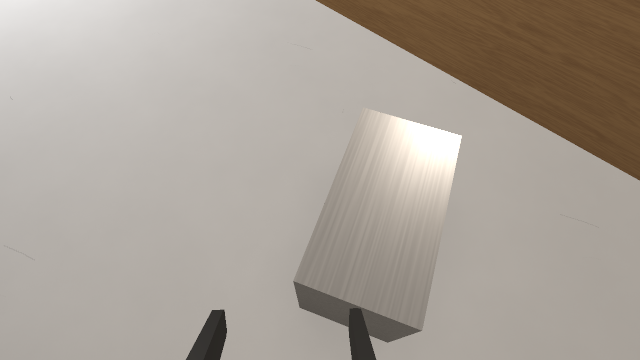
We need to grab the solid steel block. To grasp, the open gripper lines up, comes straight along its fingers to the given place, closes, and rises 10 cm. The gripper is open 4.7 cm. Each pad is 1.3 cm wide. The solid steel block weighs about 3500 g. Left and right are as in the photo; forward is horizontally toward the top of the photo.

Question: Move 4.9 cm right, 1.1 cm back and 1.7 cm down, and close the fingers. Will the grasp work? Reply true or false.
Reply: false

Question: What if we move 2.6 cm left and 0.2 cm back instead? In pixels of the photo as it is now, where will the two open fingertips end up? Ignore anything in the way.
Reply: (156, 325) and (281, 323)

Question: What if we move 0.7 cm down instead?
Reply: (229, 322) and (347, 321)

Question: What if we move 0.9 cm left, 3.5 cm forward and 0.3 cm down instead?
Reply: (217, 235) and (324, 234)

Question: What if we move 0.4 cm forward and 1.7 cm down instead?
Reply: (236, 314) and (345, 312)
